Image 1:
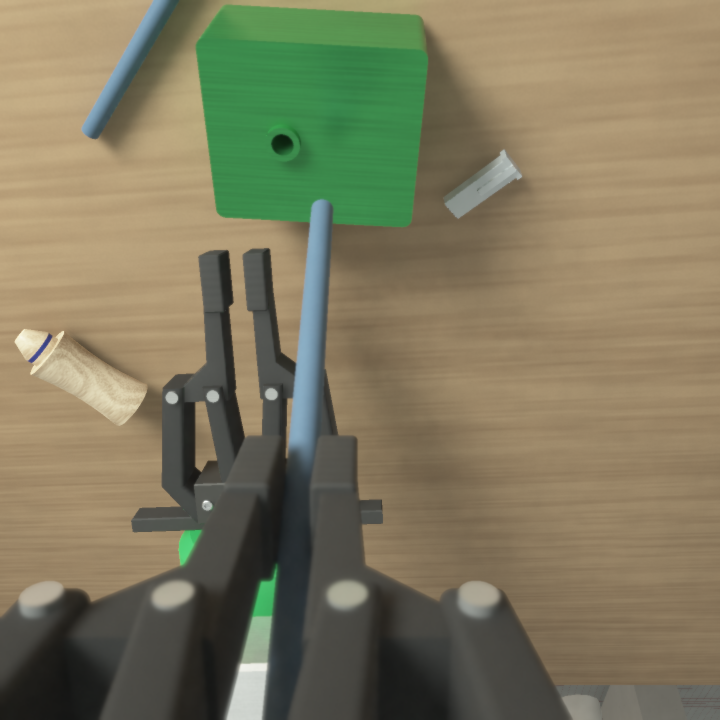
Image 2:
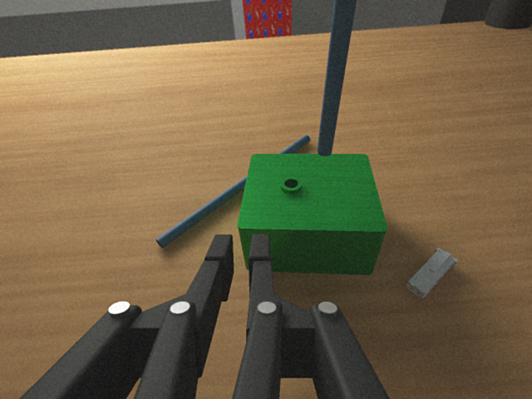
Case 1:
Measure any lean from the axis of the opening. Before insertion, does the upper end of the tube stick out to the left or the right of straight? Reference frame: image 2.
right
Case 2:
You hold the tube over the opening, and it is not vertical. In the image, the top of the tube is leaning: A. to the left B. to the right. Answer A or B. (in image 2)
B
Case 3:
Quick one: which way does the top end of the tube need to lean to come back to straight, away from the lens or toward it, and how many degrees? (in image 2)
Away from the lens, 3.2°
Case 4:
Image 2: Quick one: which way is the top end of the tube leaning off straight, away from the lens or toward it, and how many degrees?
Toward the lens, 3.2°
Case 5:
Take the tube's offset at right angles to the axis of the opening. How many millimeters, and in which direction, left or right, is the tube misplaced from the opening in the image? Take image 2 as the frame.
14.8 mm, right
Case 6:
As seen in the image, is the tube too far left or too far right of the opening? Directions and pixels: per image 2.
Too far right
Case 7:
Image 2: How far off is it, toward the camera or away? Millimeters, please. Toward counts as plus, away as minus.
+7.0 mm
